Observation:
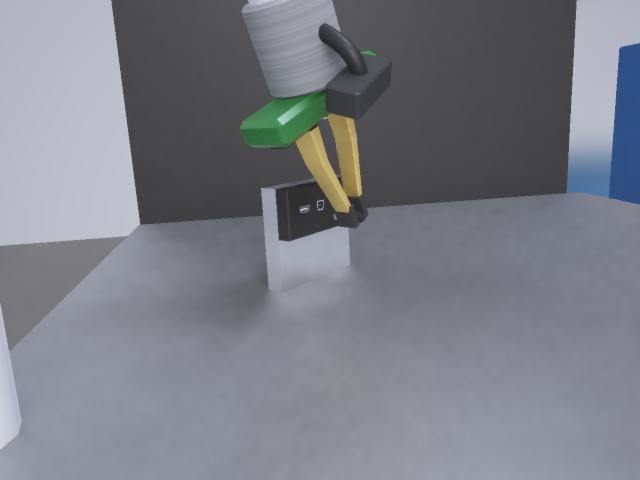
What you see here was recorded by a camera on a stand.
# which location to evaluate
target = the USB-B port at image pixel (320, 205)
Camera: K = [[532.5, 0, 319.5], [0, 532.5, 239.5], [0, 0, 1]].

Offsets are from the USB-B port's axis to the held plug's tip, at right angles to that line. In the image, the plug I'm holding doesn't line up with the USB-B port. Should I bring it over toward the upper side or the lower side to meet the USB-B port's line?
upper

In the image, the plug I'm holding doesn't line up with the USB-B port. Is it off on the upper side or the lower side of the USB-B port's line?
lower

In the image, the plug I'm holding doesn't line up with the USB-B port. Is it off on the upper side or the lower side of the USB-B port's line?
lower
